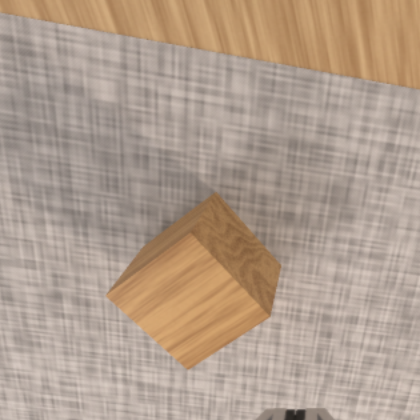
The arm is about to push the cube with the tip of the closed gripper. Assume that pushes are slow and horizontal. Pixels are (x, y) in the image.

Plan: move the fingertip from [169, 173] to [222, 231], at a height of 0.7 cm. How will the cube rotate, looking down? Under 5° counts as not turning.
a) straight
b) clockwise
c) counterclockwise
b
